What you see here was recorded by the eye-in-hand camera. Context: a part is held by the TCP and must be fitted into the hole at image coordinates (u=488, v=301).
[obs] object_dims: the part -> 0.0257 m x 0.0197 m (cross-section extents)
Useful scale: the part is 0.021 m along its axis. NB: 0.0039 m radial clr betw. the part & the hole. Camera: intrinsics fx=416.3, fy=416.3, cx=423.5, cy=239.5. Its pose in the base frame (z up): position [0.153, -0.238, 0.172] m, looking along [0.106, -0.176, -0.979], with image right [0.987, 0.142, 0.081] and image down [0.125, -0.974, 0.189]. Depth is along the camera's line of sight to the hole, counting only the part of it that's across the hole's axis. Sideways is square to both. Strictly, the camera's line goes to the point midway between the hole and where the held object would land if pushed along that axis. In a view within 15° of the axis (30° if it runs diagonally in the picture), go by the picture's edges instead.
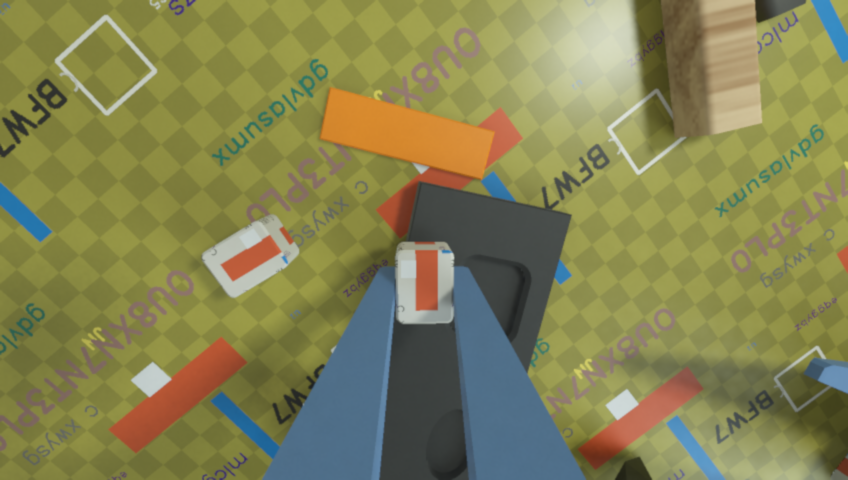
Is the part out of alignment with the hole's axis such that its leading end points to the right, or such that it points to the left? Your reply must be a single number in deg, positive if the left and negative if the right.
-1
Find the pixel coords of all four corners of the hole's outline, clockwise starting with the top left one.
[465, 256], [530, 269], [509, 344], [446, 333]
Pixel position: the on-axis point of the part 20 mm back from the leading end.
[424, 286]
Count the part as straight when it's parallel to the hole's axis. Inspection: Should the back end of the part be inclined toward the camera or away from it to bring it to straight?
The back end should be inclined 4° away from the camera.
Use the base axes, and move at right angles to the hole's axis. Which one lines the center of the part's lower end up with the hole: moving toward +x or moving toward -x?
+x
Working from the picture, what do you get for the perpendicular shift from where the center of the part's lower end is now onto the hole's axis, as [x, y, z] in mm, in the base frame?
[28.9, -9.5, 0.0]
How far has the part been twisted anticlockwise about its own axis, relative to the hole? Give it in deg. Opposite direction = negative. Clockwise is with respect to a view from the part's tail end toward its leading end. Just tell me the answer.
12
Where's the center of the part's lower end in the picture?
[422, 274]
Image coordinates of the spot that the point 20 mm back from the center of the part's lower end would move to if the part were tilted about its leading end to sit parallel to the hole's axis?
[427, 289]
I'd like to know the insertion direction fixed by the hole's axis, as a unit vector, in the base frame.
[0.00, 0.00, -1.00]
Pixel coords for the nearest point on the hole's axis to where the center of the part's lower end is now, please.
[490, 305]
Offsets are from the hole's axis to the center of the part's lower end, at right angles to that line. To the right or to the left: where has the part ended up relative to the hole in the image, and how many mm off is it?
To the left, 18 mm
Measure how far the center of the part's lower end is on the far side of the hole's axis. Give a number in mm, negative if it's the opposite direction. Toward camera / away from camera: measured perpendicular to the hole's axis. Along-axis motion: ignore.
-25
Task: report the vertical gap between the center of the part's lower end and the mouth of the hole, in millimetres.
4 mm
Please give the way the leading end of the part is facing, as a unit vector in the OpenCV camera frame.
[-0.03, -0.14, 0.99]
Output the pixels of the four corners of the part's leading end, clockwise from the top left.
[399, 243], [446, 243], [445, 303], [400, 304]
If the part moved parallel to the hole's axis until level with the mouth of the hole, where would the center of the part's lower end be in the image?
[422, 271]
